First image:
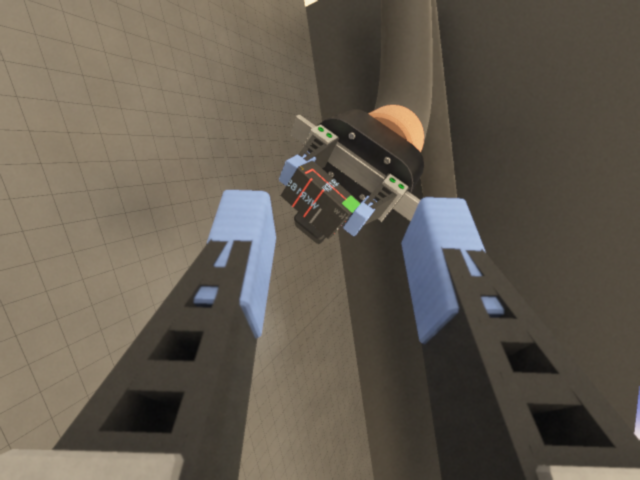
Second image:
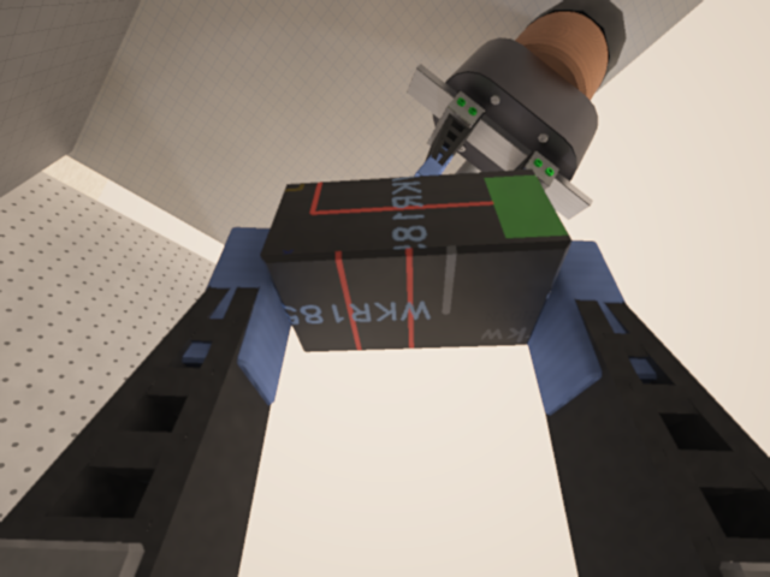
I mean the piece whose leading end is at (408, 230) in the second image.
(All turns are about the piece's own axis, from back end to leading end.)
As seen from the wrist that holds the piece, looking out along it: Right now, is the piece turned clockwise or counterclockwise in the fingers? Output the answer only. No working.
Counterclockwise

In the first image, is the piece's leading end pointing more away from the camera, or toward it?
Toward

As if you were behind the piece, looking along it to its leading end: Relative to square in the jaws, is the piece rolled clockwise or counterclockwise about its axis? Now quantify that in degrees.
6 degrees counterclockwise

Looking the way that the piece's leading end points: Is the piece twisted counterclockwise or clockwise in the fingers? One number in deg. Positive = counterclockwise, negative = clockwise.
6
